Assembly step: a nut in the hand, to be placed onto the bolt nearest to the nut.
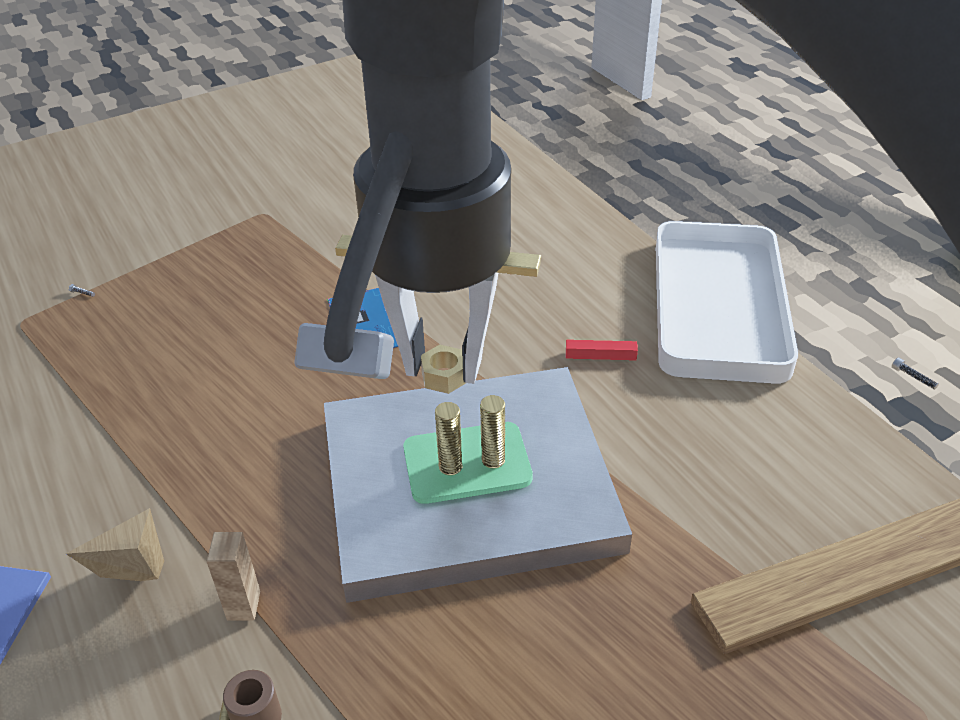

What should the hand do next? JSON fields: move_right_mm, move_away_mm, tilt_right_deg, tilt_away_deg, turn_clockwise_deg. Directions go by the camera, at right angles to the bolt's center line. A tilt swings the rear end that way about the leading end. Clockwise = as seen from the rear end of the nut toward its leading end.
{"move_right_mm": 0.5, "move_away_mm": -1.1, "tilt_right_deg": -1, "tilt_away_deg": 0, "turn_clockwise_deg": 0}

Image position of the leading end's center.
(444, 377)

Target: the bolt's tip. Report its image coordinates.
(447, 410)

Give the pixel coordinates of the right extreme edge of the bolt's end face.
(458, 409)

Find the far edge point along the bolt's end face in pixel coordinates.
(446, 401)

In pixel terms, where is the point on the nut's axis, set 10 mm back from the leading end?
(443, 365)

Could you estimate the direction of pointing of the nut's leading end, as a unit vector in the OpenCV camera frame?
[0.01, 0.74, 0.67]

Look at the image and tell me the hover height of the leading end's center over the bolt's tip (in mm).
26.7

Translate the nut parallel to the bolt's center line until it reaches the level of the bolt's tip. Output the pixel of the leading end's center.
(446, 408)

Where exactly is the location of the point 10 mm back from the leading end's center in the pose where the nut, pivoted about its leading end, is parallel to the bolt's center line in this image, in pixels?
(443, 365)

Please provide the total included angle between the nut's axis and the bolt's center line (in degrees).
1
